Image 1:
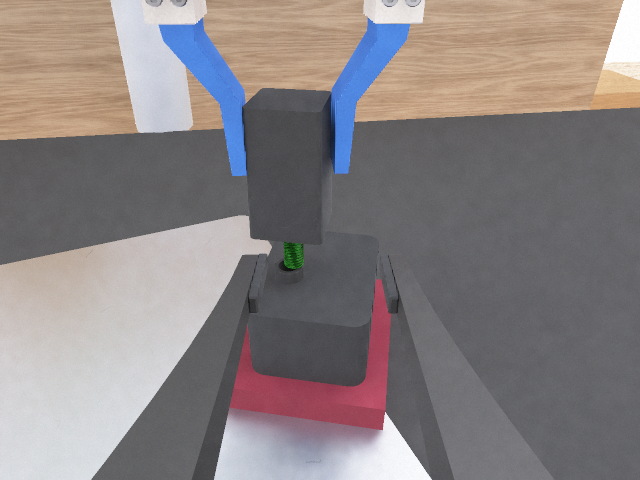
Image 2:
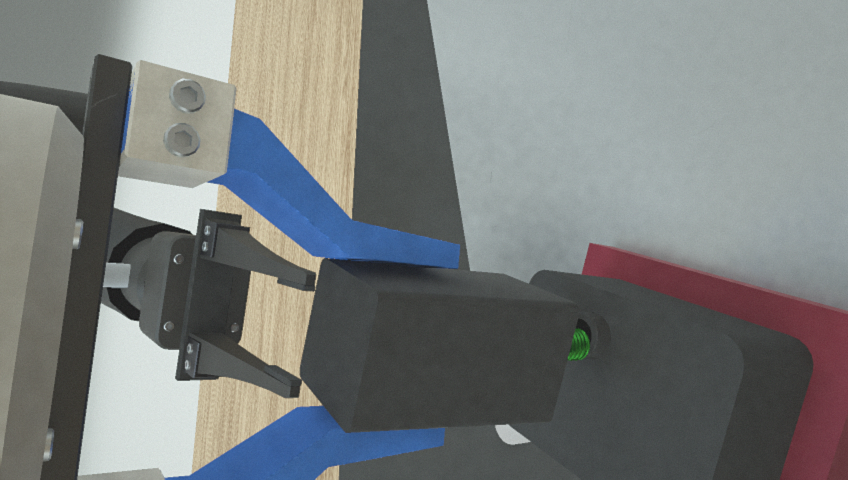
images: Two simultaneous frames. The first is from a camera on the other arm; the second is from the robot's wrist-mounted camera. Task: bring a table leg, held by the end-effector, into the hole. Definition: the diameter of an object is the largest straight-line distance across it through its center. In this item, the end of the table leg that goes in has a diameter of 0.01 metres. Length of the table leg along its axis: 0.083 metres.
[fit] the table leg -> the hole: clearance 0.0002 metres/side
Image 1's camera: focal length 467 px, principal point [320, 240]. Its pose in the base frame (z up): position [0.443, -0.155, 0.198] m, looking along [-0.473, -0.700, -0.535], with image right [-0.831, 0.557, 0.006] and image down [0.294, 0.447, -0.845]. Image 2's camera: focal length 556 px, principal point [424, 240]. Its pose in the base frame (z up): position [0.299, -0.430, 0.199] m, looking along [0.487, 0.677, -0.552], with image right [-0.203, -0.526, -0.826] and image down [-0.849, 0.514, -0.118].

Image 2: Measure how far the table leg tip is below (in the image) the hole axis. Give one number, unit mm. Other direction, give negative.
2.8

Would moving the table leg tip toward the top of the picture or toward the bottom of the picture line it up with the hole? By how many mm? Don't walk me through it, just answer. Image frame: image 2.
2.8 mm up
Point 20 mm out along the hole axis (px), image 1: [287, 231]

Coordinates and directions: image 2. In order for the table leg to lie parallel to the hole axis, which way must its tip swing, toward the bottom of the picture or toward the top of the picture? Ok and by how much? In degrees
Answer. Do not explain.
0°
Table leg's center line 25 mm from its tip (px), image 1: [292, 220]
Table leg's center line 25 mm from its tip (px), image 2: [519, 343]
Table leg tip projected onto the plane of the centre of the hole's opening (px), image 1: [294, 264]
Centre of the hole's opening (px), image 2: [578, 335]
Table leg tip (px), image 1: [294, 263]
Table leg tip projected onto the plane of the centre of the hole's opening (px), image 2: [579, 344]
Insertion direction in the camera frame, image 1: [-0.01, 0.84, 0.54]
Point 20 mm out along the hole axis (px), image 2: [532, 333]
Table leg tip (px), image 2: [578, 344]
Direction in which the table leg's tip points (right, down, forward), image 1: [0.00, 0.85, 0.53]
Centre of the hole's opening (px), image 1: [288, 265]
